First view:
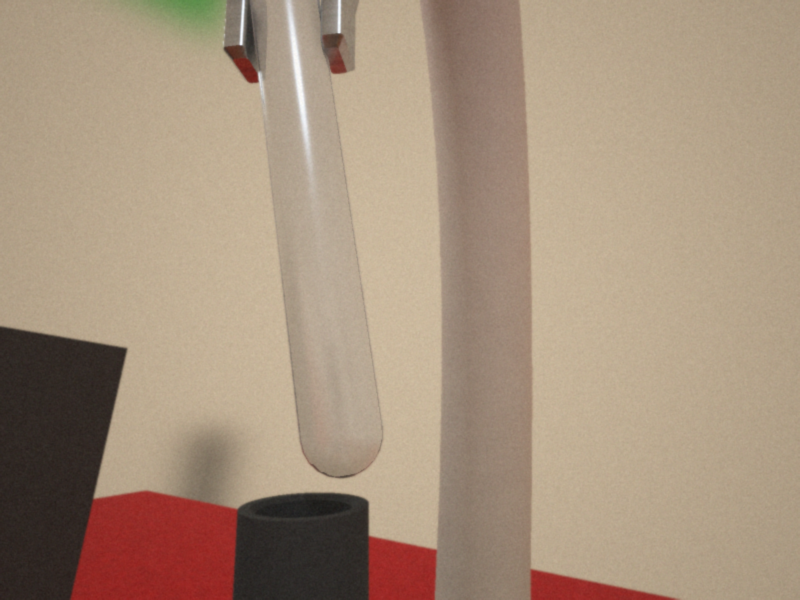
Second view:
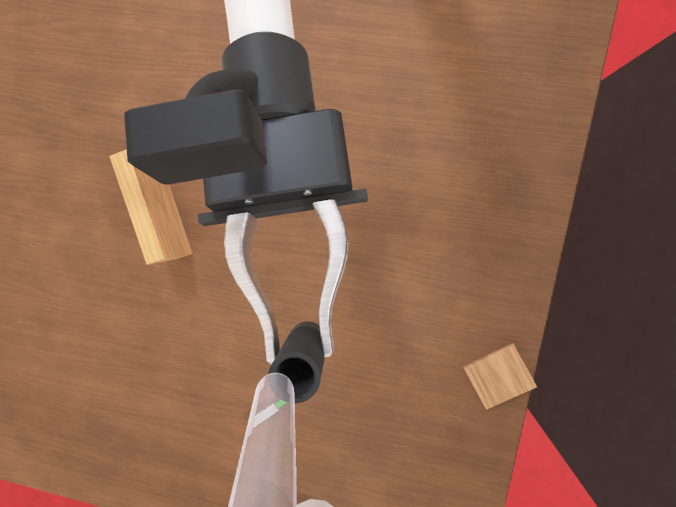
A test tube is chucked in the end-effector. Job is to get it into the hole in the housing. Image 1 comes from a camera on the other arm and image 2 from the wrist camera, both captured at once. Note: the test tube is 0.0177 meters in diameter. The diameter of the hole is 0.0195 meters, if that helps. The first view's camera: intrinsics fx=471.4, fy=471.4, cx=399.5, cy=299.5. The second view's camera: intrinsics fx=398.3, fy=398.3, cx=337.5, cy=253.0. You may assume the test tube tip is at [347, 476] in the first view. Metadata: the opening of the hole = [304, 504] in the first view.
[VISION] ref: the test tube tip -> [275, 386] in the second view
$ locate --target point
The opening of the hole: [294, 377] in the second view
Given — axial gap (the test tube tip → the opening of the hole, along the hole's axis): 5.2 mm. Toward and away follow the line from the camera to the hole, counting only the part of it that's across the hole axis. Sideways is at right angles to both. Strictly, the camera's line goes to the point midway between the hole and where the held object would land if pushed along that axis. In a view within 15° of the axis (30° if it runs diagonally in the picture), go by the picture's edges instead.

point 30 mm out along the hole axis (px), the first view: [308, 356]
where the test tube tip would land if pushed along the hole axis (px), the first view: [347, 503]

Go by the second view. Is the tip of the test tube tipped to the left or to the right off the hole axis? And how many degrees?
7° left

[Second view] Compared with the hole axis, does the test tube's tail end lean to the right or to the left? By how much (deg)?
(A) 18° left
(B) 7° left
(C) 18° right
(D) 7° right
D

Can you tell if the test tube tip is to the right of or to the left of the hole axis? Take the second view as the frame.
left

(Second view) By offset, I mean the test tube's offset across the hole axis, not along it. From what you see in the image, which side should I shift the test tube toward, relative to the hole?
The right
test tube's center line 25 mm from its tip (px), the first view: [331, 356]

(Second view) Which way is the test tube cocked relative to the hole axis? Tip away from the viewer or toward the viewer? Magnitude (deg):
5° away
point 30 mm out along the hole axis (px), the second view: [284, 403]
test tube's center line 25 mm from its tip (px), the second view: [273, 407]
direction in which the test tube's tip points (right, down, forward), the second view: [-0.12, -0.03, 0.99]

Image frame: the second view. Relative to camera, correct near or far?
Near

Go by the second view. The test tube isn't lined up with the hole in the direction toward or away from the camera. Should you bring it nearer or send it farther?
Nearer
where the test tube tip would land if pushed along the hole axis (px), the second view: [277, 381]
